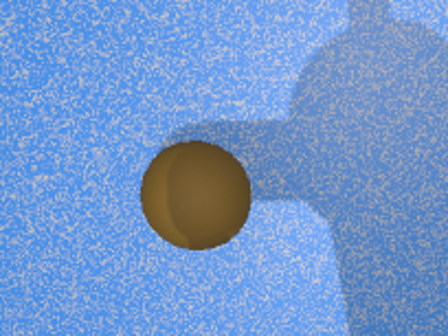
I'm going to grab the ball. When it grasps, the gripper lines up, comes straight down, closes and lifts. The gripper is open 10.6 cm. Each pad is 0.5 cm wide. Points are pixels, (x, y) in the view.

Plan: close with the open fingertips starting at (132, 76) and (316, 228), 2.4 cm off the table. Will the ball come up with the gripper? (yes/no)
no
